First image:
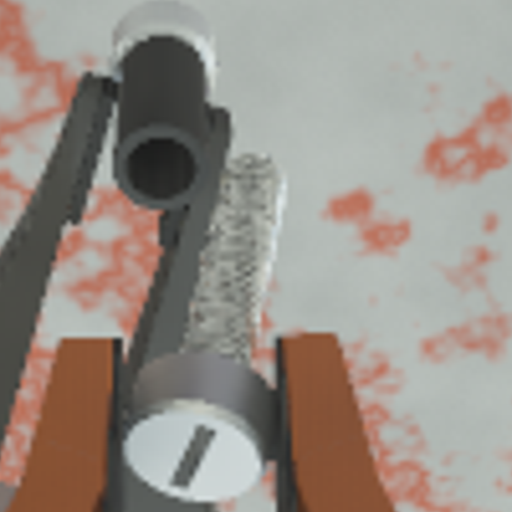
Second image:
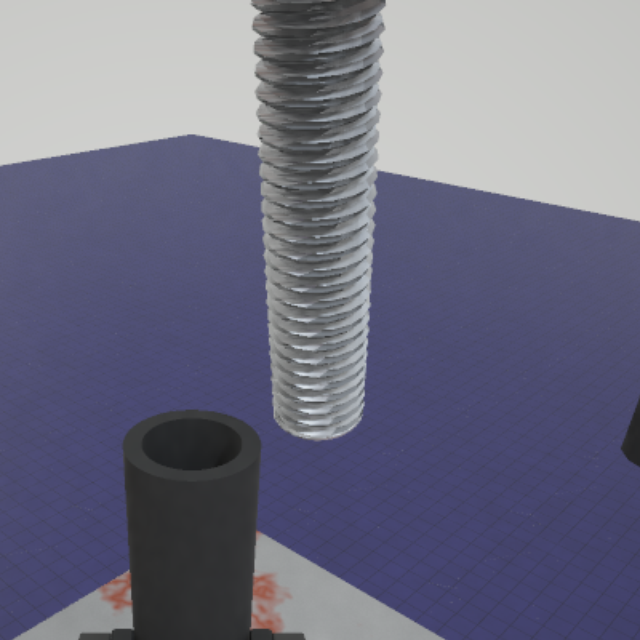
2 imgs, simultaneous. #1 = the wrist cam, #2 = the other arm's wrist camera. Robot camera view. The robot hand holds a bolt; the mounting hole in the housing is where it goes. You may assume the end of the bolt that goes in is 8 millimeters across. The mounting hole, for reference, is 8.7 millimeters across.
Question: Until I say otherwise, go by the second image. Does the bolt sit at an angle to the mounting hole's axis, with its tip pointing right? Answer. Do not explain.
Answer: Yes
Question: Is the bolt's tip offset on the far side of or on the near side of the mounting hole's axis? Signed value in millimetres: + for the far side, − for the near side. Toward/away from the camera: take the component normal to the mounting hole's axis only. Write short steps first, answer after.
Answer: The second image: tip at [318, 412], mounting hole at [191, 442]
The first image: tip at [255, 177], mounting hole at [160, 168]
Let g be the gap along the axis, d the offset away from the second image's camera, and s the offset to the right in the second image
s ≈ 10.8 mm
In the second image it looks 2.7 mm out along the axis: 0.86 g + 0.51 d - 0.05 s = 2.7
In the first image it looks 0.7 mm out along the axis: 0.49 g - 0.82 d + 0.31 s = 0.7
Solving: g = 1.4 mm, d = 4.0 mm
Answer: +4.0
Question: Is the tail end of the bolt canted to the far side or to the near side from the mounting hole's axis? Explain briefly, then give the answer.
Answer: If it were straight, the bolt would be seen about 62° from end-on
It's seen about 49° from end-on
Its tail end leans 62 - 49 = 13° to the near side, so its tip points to the far side
Answer: Near side
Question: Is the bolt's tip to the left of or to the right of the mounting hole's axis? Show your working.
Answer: Tip at [318, 412], mounting hole at [191, 442]
Gap along the axis ≈ 1.4 mm
Pushed straight in, it lands at [316, 425]
Its miss has a component of 123.7 px right
Scale that way ≈ 11.49 px/mm
Offset = 123.7 / 11.49 = 10.8 mm
Answer: Right
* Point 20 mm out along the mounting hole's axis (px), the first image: [158, 257]
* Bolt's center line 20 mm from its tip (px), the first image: [230, 289]
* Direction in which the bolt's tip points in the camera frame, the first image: [0.24, -0.64, 0.73]
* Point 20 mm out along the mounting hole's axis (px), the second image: [191, 202]
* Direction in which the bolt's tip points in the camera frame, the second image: [0.12, 0.69, 0.71]
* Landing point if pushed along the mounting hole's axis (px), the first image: [254, 171]
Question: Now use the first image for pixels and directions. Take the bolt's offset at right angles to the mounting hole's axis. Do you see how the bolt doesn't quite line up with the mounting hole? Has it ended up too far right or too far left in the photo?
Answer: It's ended up too far right.
